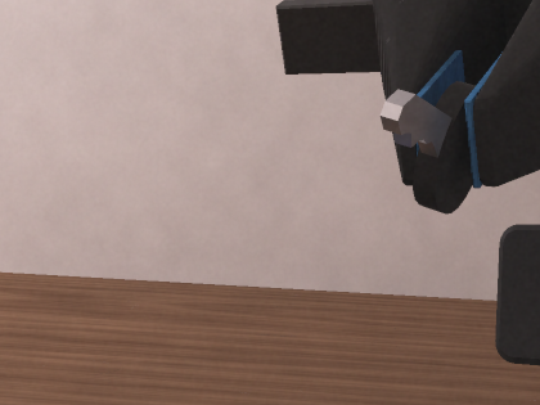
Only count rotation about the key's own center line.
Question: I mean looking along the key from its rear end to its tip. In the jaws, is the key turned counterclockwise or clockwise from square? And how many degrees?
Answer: counterclockwise, 17.0°
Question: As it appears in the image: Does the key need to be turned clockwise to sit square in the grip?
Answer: no
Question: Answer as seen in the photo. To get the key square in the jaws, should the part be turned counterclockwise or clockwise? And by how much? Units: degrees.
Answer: counterclockwise, 17.0°
